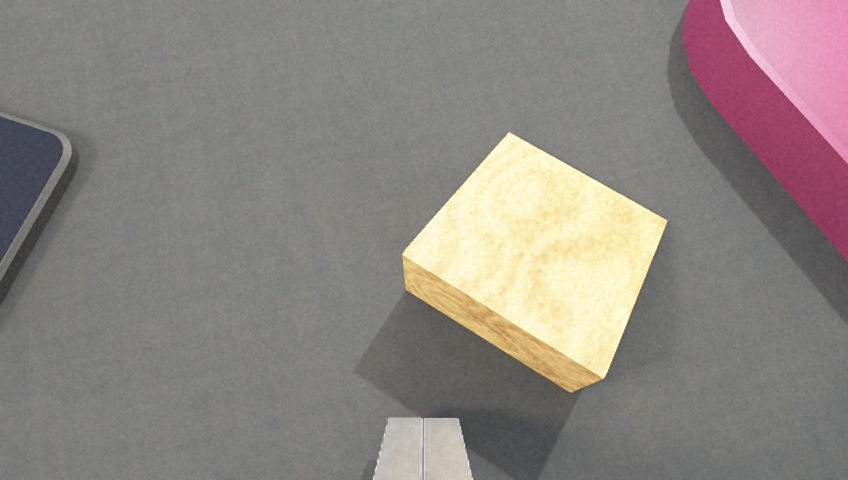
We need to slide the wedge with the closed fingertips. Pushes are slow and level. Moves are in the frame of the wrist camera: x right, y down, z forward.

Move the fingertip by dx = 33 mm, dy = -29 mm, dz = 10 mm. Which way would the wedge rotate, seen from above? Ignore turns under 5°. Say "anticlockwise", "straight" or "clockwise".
anticlockwise

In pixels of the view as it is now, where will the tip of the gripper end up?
(535, 332)

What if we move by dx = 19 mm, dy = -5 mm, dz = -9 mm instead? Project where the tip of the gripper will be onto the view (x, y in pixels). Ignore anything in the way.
(493, 434)

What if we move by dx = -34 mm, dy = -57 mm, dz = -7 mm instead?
(295, 236)

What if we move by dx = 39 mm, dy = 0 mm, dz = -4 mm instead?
(566, 446)

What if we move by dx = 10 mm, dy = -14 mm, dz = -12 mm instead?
(461, 402)

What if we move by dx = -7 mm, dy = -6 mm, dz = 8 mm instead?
(398, 412)
